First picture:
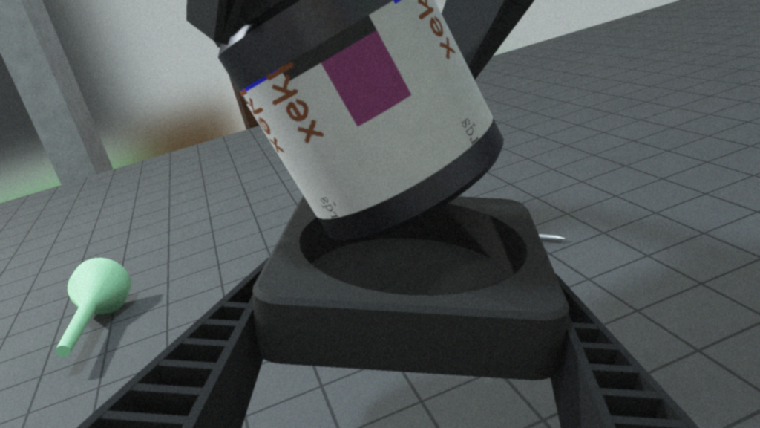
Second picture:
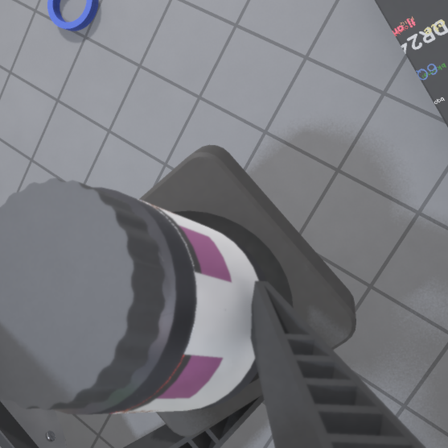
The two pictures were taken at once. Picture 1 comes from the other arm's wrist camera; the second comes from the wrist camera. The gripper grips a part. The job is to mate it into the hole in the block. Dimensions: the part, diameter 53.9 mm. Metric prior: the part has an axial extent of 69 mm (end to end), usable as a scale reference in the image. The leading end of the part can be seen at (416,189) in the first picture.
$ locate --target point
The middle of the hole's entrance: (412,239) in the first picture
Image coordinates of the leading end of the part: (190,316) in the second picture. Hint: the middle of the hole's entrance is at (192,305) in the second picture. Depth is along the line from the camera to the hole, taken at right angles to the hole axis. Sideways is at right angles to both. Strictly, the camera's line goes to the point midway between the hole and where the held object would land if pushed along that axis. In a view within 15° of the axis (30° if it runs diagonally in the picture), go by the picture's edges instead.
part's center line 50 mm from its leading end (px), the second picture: (90,299)
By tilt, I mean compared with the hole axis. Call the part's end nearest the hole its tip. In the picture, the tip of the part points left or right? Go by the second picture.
right
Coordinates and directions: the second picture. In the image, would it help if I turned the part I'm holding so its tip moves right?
No
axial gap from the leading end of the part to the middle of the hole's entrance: 0.0137 m
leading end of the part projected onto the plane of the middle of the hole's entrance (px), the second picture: (199,300)
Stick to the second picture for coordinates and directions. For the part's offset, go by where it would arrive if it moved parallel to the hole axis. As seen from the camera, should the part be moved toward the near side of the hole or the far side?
far
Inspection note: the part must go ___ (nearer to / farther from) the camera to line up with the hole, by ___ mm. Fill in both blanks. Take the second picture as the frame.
Farther from, 2.5 mm
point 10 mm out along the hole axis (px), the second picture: (185,316)
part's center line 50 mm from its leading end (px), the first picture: (322,21)
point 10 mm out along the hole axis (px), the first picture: (414,205)
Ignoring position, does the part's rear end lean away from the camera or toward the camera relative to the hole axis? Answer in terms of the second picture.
toward
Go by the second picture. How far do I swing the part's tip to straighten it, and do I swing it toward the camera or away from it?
14°, toward the camera
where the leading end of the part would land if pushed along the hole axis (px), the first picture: (413,235)
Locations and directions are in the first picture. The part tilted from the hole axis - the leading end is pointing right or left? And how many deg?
right, 31 deg
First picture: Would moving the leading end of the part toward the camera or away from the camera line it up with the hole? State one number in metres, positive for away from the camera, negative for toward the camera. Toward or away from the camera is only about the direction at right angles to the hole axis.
-0.0029
